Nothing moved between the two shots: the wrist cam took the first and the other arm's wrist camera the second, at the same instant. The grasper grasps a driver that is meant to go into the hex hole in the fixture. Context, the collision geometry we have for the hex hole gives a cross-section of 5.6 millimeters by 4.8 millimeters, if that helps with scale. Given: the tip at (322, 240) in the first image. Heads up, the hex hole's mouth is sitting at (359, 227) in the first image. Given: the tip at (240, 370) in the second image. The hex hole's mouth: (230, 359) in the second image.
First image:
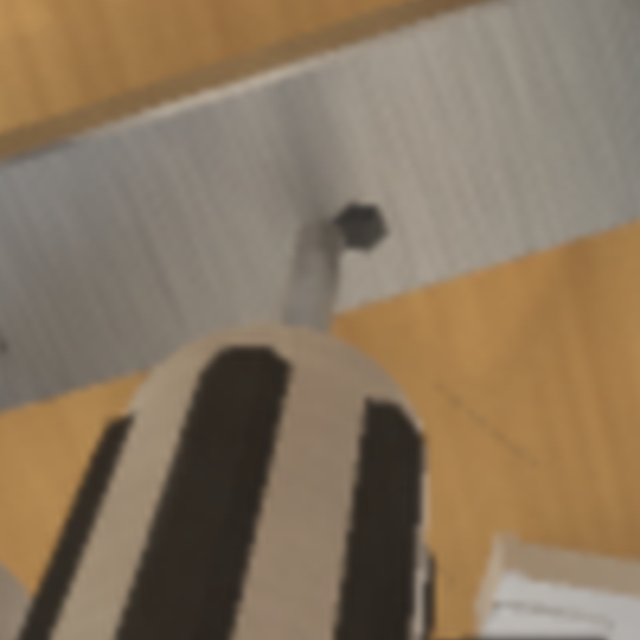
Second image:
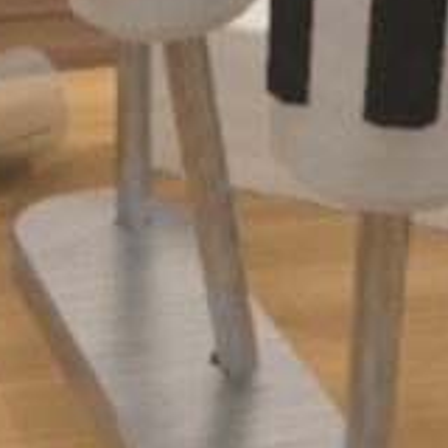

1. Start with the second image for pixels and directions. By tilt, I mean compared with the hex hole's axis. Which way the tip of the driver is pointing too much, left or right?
It points too much to the right.
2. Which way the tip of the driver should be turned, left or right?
It should be turned to the left.
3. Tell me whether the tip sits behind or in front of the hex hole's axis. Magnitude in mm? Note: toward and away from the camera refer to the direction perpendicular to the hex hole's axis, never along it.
in front, 3.4 mm
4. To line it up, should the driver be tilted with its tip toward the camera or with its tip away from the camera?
Tilt it 5° with its tip toward the camera.
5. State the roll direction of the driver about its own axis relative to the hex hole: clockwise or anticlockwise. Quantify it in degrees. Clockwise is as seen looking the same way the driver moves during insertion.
Hard to tell from this view: somewhere between 43° clockwise and 14° clockwise. I'd look again from closer, or from another side.
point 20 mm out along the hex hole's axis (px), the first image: (364, 339)
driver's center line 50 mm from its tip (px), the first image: (273, 467)
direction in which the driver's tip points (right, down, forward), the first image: [0.12, -0.27, 0.95]
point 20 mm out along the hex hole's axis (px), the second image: (235, 209)
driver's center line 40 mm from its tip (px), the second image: (189, 69)
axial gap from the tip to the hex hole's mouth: 0.5 mm
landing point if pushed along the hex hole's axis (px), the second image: (240, 374)
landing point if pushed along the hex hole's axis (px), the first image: (322, 237)
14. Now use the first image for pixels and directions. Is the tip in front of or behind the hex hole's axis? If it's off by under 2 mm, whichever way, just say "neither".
neither
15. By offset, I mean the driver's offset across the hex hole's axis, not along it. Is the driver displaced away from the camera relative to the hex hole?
Yes
